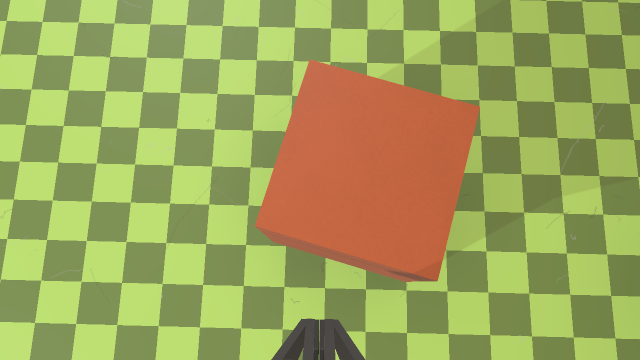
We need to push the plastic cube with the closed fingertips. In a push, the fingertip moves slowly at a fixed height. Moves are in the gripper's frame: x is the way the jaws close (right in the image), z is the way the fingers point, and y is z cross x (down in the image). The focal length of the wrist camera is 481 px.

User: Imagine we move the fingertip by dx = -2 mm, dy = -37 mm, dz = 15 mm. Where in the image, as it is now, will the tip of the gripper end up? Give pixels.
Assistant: (315, 189)

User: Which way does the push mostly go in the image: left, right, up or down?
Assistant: up

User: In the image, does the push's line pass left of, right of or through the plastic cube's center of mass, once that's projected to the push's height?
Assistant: Left of it

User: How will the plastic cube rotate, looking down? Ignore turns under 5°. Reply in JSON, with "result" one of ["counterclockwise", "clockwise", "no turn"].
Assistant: {"result": "clockwise"}

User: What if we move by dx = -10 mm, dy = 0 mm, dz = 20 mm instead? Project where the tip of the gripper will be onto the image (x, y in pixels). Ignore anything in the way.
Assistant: (289, 296)
